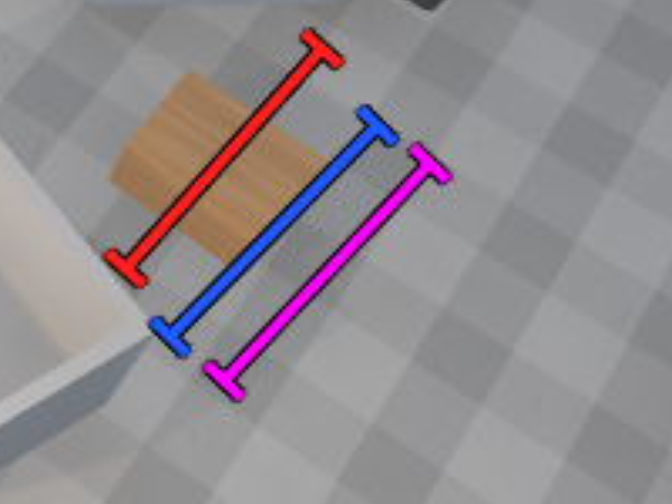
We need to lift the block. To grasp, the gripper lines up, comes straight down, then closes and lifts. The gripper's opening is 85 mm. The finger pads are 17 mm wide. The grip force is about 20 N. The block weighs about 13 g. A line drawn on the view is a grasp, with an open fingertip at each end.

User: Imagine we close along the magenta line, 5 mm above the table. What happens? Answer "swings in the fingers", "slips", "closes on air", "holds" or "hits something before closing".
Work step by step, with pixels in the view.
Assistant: Open fingertips: (224, 380) and (429, 163)
Way in: clear.
Between the pads: nothing. They close 5 mm to the side of it.
Answer: closes on air
